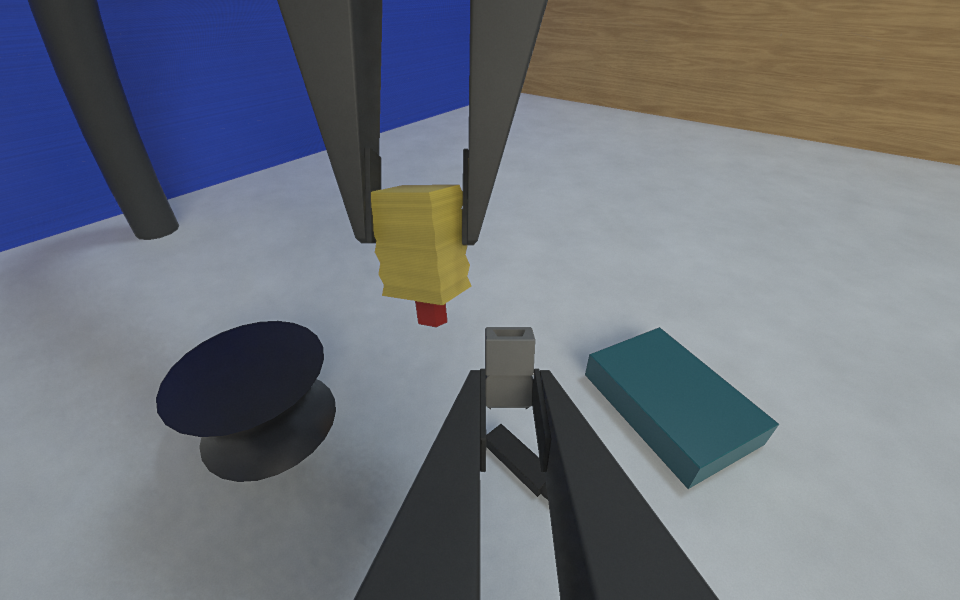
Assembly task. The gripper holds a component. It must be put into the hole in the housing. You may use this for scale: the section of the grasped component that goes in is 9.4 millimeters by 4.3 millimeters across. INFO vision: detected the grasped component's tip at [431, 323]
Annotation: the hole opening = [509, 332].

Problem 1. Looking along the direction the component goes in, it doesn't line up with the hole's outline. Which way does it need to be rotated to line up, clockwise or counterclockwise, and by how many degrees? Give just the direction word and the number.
counterclockwise 29
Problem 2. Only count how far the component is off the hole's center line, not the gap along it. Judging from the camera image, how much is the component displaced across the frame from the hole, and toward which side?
24 mm toward the left
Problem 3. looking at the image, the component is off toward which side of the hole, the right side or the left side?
the left side
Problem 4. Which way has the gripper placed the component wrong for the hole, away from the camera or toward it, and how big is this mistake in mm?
Away from the camera, 7 mm.
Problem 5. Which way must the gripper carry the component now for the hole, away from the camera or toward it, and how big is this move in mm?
Toward the camera, 7 mm.
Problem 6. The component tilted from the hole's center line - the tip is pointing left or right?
Right
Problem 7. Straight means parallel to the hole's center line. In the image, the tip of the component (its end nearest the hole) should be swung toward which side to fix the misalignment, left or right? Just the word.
left
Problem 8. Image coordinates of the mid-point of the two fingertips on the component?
[419, 244]
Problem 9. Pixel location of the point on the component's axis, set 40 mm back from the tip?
[414, 190]
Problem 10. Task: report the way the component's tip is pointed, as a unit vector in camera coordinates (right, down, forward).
[0.07, 0.93, 0.37]
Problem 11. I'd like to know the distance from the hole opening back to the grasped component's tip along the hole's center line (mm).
0 mm
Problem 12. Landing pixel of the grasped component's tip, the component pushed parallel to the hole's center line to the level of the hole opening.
[431, 324]
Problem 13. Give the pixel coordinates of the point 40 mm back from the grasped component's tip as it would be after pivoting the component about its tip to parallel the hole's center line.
[425, 189]
